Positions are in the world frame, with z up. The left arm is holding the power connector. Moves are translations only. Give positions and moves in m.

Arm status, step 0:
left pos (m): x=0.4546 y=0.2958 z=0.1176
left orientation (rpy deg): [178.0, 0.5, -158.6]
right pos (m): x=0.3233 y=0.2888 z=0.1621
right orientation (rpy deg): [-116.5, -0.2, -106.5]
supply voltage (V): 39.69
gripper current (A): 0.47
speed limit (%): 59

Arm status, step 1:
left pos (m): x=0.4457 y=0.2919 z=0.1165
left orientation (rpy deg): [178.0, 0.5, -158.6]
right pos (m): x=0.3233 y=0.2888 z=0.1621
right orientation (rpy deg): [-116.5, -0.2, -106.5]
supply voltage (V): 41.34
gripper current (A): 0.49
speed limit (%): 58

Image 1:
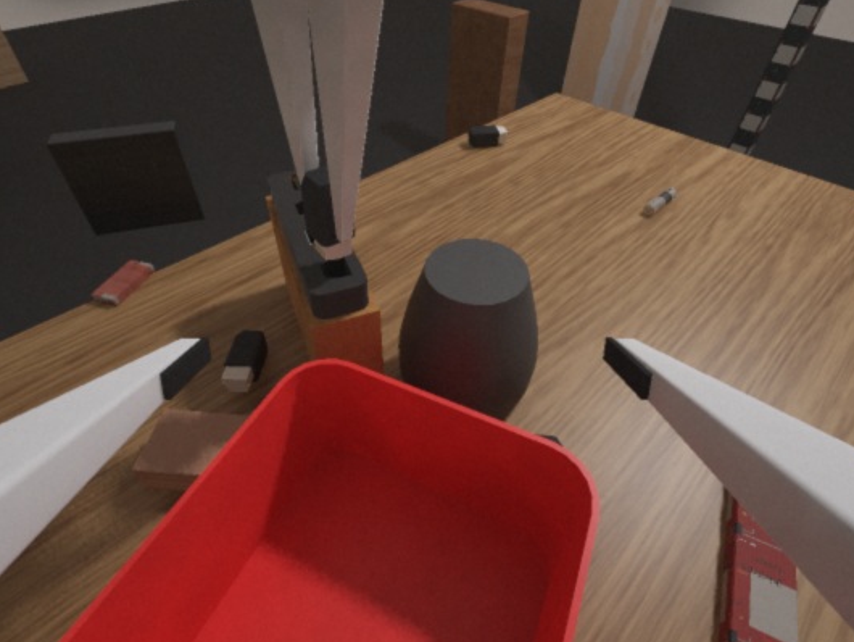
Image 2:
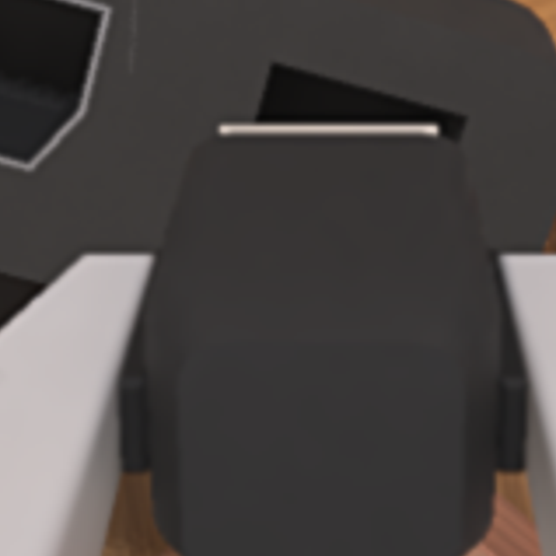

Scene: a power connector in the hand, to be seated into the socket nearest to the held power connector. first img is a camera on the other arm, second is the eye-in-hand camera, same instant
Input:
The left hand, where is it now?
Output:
x=0.4457 y=0.2919 z=0.1165

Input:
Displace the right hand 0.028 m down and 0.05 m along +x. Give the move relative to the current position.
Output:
x=0.0500 y=0.0000 z=-0.0280

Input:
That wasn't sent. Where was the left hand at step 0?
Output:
x=0.4546 y=0.2958 z=0.1176
